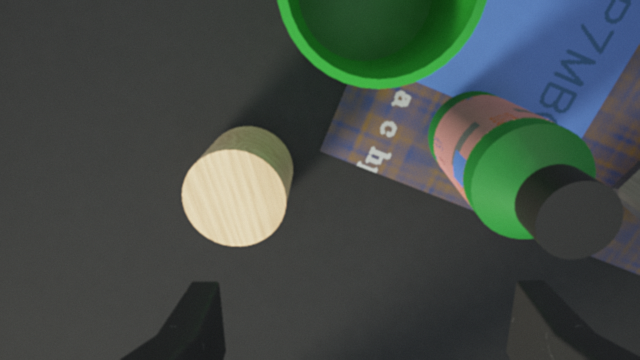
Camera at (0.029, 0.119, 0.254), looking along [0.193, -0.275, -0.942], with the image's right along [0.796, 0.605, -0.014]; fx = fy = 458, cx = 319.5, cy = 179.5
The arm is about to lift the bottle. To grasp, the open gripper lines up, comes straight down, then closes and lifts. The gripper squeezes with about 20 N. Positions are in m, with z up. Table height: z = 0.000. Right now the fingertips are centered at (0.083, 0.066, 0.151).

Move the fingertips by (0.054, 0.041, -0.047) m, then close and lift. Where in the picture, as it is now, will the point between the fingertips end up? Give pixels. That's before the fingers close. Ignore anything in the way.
(544, 239)

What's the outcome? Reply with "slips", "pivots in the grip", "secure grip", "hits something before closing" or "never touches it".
secure grip

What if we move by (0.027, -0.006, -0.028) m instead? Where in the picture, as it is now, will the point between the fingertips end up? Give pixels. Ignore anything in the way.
(409, 320)

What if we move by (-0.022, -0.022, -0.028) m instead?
(264, 274)

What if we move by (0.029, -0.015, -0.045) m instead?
(391, 309)
